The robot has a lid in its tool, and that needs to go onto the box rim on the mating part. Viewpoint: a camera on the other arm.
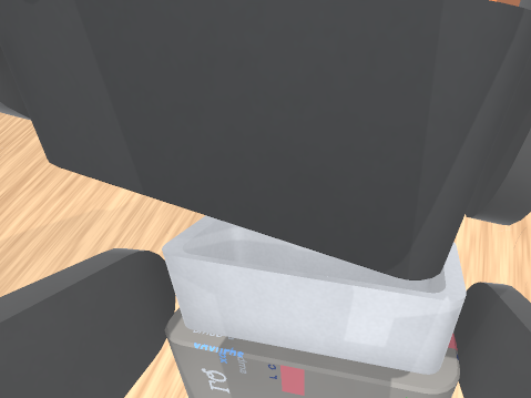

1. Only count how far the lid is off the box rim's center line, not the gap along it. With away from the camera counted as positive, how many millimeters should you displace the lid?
4.9 mm
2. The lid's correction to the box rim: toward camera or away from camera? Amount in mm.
Away from camera, 4.9 mm.
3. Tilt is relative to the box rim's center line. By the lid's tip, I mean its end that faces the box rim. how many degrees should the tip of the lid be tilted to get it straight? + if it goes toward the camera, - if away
+3°
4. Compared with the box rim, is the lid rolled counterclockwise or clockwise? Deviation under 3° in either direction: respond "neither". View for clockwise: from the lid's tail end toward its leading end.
clockwise
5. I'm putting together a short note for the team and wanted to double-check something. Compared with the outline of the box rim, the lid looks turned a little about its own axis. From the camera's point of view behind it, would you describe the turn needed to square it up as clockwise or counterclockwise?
Counterclockwise
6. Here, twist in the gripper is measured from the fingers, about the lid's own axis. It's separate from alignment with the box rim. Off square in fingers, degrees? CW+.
+8°
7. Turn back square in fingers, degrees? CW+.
-8°
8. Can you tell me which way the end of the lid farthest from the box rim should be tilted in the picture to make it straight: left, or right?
Left
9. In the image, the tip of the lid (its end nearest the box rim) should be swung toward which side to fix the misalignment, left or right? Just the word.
right
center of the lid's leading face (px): (264, 184)
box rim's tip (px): (319, 244)
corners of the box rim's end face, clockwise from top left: (152, 252), (220, 204), (454, 238), (469, 304)
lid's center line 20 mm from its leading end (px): (262, 10)
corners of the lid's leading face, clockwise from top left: (29, 159), (173, 128), (453, 205), (438, 293)
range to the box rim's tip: 5.9 cm
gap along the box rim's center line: 12.9 mm
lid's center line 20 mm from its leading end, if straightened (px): (249, 9)
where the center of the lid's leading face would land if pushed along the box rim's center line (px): (270, 259)
